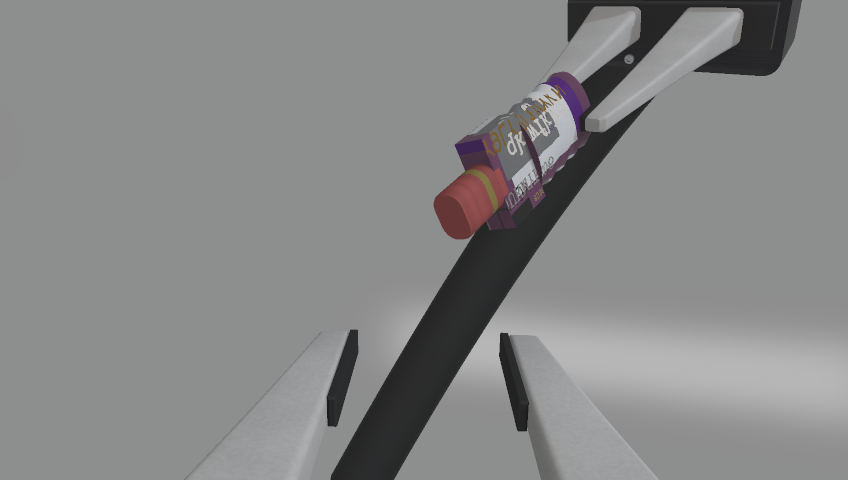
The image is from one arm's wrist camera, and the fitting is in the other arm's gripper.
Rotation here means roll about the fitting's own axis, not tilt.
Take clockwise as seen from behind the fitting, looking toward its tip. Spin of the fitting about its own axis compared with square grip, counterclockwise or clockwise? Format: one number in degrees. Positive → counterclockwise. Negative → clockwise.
-18.6
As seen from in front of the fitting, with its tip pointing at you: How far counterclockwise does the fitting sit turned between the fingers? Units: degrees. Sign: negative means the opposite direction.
18.6
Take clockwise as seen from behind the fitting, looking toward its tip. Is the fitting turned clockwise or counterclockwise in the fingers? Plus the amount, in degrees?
Clockwise, 18.6°
